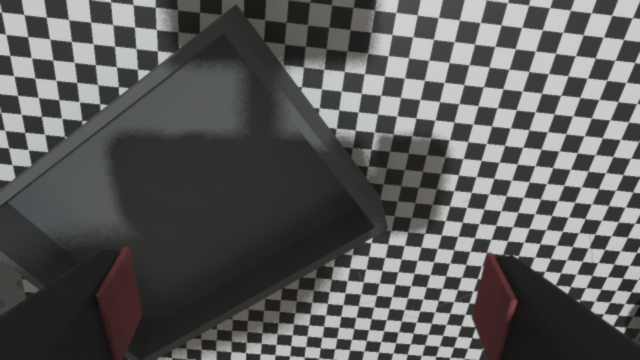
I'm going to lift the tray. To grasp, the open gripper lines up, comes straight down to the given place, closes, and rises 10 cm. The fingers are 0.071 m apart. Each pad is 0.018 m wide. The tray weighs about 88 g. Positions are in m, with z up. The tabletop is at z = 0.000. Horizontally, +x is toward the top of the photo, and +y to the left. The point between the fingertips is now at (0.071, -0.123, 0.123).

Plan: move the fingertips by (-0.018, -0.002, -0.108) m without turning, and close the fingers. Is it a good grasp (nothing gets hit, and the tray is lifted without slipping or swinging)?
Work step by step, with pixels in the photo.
Open fingertips: (233, 144) and (401, 147)
Their height above the table: 0.014 m
Way in: clear.
The fingers overlap it by 0.013 m from their tips.
Width at the pads: 0.017 m
Once gripped, the pads press on it head-on.
Weight: about 88 g
Center of mass: (184, 204), 0.074 m horizontally from the middle of where it's gripped
The pads can hold that.
Answer: Yes.

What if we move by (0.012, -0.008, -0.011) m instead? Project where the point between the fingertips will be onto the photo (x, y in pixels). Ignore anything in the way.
(344, 206)

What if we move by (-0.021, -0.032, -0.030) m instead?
(423, 269)
